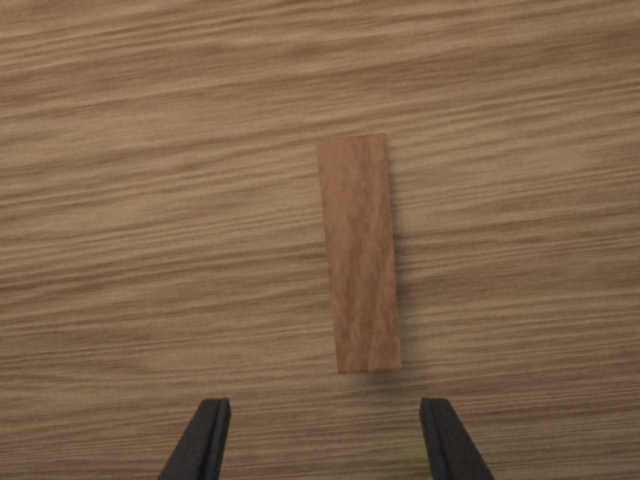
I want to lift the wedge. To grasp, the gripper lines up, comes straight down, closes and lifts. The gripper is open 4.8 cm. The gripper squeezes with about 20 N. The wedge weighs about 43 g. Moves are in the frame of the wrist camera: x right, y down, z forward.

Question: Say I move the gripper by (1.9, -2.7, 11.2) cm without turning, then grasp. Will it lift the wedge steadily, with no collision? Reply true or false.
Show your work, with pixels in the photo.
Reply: Open fingertips: (313, 271) and (409, 270)
Their height above the table: 1.0 cm
Way in: clear.
The fingers overlap it by 2.1 cm from their tips.
Width at the pads: 3.0 cm
Once gripped, the pads press on it about 5° from head-on.
Weight: about 43 g
Center of mass: (361, 276), 0.0 cm horizontally from the middle of where it's gripped
The pads can hold that.
Answer: true

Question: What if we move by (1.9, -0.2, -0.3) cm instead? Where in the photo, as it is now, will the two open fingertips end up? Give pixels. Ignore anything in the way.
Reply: (305, 402) and (499, 402)

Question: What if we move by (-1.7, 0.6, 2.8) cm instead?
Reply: (192, 394) and (346, 393)
